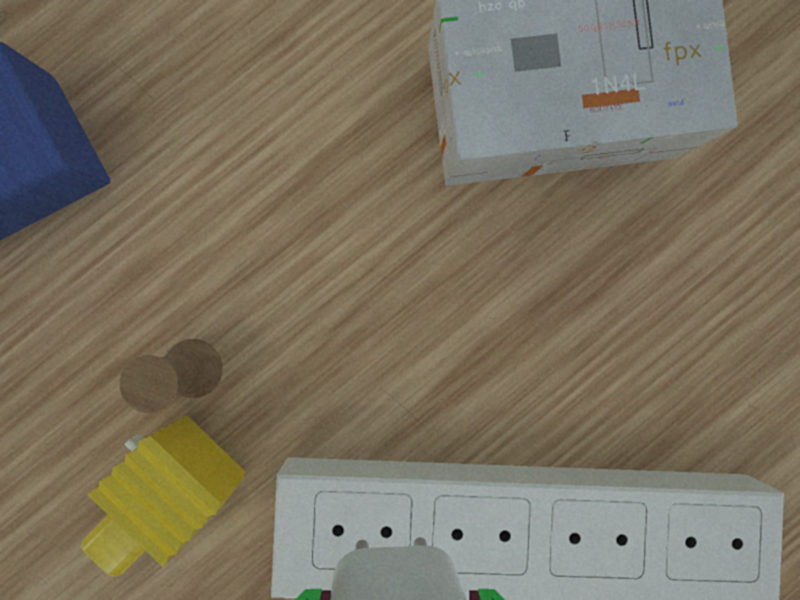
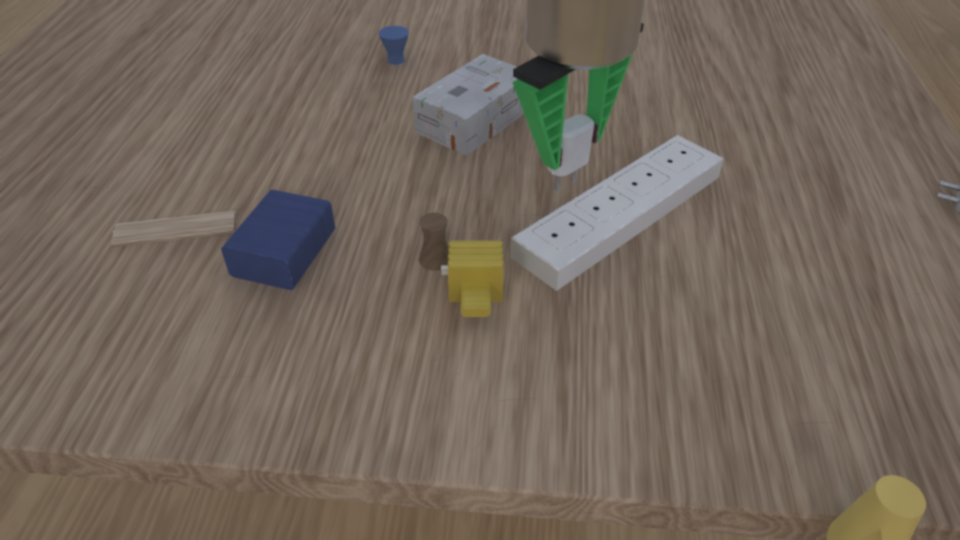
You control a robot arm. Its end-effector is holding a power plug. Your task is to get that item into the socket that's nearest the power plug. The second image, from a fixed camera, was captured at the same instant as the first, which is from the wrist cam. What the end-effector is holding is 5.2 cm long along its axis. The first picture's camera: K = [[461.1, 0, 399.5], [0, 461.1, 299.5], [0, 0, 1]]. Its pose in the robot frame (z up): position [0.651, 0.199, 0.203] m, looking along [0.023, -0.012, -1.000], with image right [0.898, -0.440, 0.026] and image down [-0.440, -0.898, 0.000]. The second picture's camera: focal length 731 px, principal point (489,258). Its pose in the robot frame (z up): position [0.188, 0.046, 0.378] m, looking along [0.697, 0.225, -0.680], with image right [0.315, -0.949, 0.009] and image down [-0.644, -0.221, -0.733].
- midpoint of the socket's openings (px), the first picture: (362,531)
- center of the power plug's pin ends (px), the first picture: (391,544)
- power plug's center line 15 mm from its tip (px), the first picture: (394,570)
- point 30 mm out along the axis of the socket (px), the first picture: (357,577)
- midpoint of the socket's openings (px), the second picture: (563,229)
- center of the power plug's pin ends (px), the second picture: (565,185)
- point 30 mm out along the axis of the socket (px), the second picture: (566,198)
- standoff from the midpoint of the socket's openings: 30.1 mm
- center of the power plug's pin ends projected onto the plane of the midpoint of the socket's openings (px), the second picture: (561,216)
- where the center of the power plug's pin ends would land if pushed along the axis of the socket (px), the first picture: (390,503)
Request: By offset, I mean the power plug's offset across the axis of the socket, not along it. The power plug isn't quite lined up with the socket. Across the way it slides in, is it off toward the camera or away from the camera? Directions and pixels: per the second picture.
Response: away
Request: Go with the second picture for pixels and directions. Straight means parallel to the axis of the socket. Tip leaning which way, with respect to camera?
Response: Toward the camera.
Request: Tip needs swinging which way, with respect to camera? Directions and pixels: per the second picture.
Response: Away from the camera.
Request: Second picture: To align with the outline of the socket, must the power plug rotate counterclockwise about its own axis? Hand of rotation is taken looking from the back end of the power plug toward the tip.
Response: no
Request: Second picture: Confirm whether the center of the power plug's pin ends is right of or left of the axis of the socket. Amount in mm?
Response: 2.0 mm left
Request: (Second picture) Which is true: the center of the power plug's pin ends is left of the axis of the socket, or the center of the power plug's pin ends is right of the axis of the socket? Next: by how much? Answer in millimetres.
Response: 2.0 mm left
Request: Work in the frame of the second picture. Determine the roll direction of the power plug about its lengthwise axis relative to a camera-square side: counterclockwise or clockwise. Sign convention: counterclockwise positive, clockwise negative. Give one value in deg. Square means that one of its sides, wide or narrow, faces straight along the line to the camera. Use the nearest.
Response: -35
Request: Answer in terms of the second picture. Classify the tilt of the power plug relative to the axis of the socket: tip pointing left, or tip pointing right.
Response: left
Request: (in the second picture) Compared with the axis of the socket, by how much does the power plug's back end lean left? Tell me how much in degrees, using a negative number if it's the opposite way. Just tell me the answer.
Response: -2
